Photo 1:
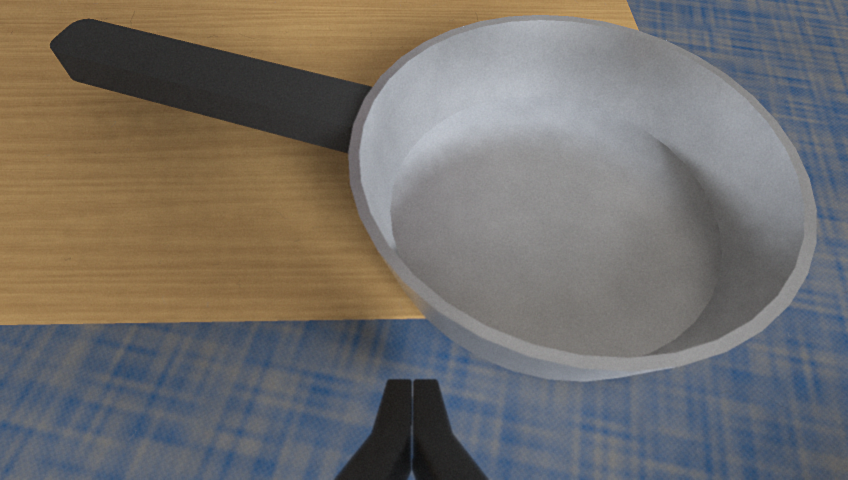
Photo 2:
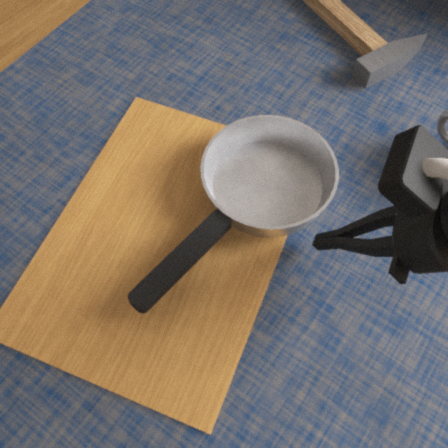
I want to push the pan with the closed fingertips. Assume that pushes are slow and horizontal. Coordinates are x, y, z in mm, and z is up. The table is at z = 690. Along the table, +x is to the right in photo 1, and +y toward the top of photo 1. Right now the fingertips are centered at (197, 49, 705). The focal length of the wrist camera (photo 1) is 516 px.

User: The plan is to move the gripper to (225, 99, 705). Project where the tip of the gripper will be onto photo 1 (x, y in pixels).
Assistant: (498, 247)

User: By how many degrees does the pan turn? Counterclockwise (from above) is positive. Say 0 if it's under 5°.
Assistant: 0
